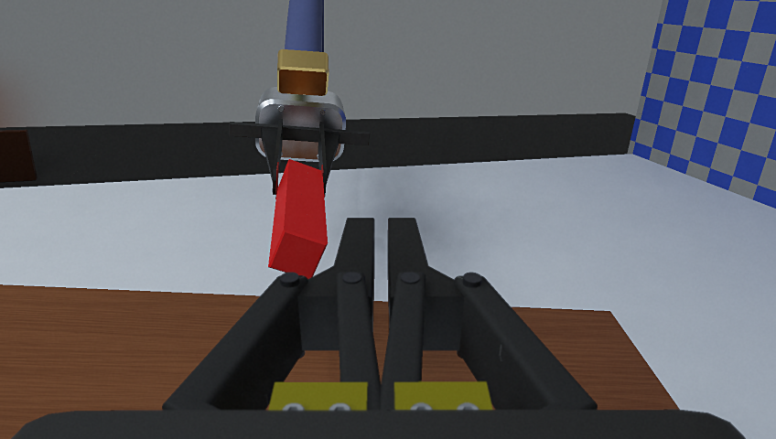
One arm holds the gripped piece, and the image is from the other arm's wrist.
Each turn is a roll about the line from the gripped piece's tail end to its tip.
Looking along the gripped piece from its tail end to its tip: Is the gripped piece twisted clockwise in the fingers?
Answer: no

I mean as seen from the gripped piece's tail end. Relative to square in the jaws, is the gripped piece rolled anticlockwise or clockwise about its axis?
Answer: anticlockwise

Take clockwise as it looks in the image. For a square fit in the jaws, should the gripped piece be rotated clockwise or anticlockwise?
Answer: anticlockwise
